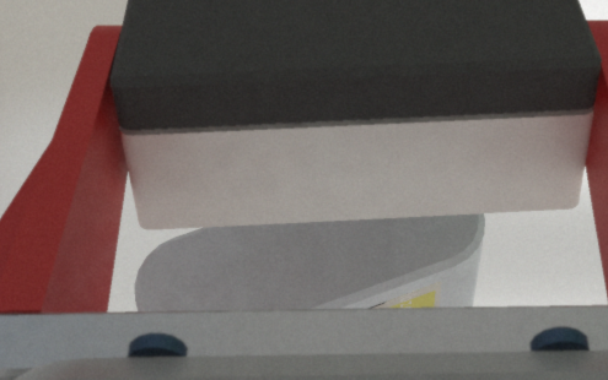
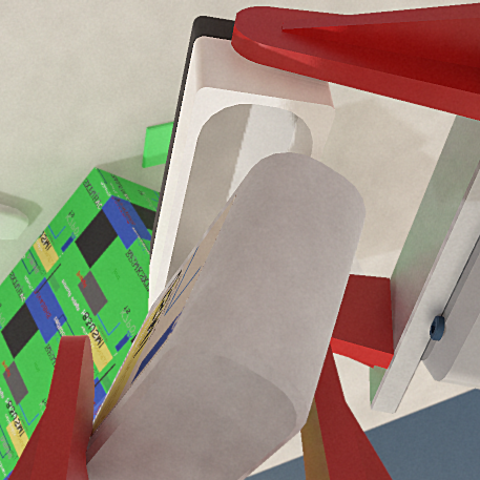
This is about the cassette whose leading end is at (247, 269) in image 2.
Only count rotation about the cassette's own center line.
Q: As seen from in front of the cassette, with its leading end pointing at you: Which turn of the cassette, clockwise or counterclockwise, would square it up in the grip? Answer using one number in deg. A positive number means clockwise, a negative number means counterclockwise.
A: 28
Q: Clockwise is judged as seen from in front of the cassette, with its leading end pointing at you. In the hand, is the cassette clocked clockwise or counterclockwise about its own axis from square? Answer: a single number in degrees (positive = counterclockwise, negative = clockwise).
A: 28
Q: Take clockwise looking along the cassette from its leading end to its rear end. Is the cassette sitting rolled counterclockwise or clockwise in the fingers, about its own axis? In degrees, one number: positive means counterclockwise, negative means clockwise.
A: 28
